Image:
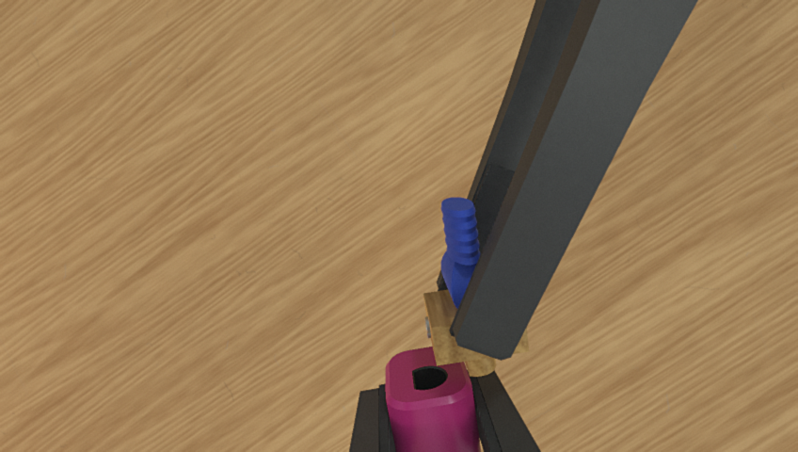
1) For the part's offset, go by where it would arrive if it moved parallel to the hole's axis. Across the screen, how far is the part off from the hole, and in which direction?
13.6 mm to the right

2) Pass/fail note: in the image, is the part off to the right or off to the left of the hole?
Off to the right

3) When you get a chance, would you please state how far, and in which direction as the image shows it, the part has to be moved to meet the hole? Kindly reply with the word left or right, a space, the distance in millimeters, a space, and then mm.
left 13.6 mm

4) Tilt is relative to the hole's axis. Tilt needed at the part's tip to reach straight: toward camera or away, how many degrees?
Away, 2°

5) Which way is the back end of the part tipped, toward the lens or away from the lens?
Away from the lens

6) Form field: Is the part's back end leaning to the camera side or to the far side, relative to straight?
The back end leans 2° to the far side.
